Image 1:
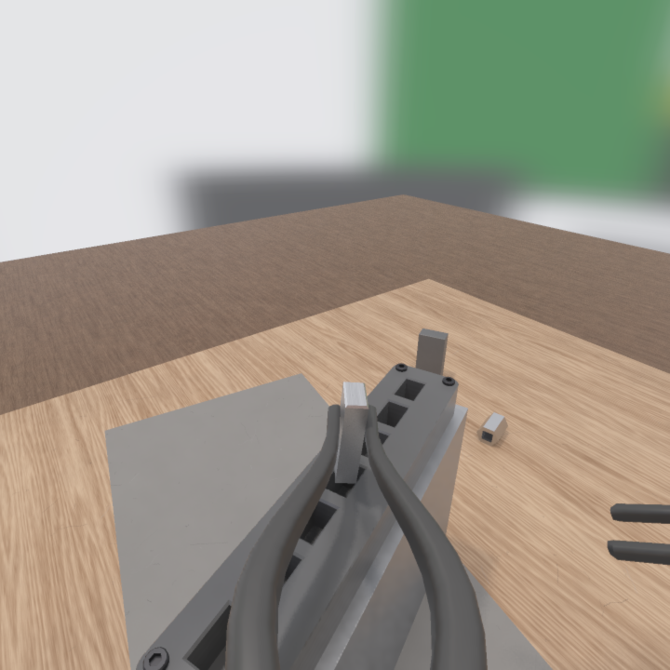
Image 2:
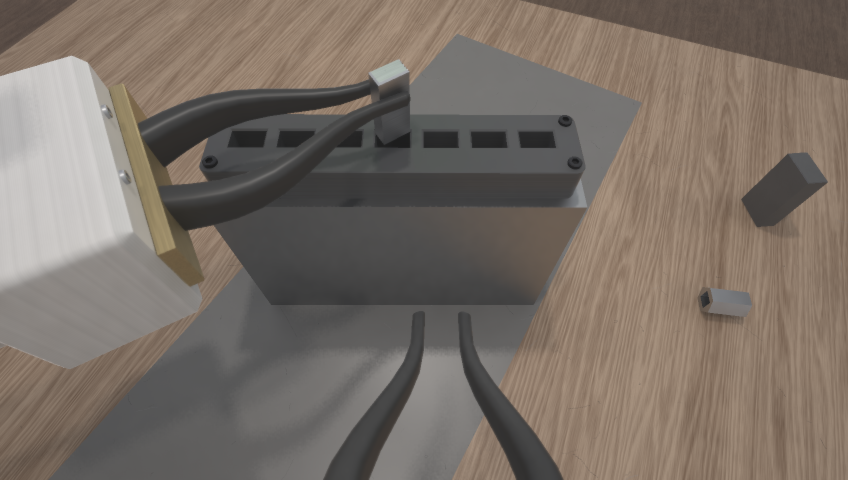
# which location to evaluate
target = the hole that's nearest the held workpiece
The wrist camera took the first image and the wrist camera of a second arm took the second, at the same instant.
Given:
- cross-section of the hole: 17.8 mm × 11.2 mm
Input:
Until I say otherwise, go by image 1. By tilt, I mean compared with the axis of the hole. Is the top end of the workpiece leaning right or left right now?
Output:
Right

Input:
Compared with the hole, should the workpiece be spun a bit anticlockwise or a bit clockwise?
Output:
clockwise

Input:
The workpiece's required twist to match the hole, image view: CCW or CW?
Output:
CW

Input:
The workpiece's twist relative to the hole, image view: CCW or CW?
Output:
CCW

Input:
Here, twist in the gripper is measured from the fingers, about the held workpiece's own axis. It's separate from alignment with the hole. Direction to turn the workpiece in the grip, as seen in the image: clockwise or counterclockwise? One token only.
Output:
clockwise

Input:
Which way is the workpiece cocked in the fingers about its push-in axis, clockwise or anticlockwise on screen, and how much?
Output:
anticlockwise, 4°

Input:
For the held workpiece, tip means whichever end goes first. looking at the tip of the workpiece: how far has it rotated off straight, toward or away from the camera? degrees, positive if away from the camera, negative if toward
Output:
+2°

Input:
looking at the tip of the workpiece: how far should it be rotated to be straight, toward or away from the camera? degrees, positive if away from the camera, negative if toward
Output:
-2°

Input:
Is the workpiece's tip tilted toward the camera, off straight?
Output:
No.
